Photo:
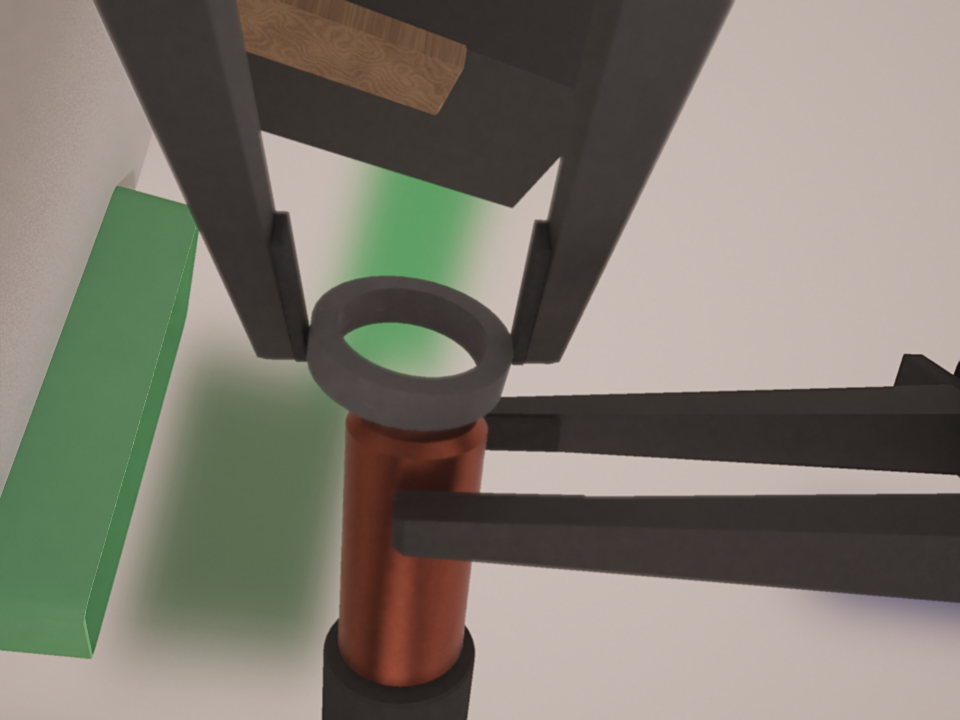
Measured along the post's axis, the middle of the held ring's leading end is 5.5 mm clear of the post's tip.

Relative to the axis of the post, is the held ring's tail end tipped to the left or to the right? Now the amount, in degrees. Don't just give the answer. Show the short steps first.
Leading end at (407, 365)
10 mm back along its center line: (417, 319)
If it were straight, that would be at (410, 313)
The difference has a component of 6.7 px to the right
At about 5.7 px/mm, that's 6.7 / 5.7 = 1.2 mm
Its tail end leans asin(1.2 / 10) = 7° that way, so its leading end points to the left
Answer: Right, 7 deg

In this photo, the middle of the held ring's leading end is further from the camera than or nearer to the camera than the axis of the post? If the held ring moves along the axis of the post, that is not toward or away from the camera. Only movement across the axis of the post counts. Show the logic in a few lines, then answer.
Leading end at (407, 365), post at (417, 412)
Gap along the axis ≈ 5.5 mm
Pushed straight on, it lands at (405, 392)
Its miss has a component of 19.8 px further from the camera
Scale that way ≈ 2.5 px/mm
Offset = 19.8 / 2.5 = 7.9 mm
Answer: Further

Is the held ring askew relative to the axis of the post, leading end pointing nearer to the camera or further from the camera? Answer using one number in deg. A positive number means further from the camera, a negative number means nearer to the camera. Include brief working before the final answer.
Leading end at (407, 365)
10 mm back along its center line: (417, 319)
If it were straight, that would be at (410, 313)
The difference has a component of 4.2 px nearer to the camera
At about 1.99 px/mm, that's 4.2 / 1.99 = 2.1 mm
Its tail end leans asin(2.1 / 10) = 12° that way, so its leading end points further from the camera
Answer: 12
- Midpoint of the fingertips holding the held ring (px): (411, 349)
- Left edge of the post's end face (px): (357, 408)
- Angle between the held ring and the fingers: 24 deg
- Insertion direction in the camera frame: [-0.10, 0.91, 0.39]
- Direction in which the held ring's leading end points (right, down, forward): [-0.22, 0.79, 0.57]
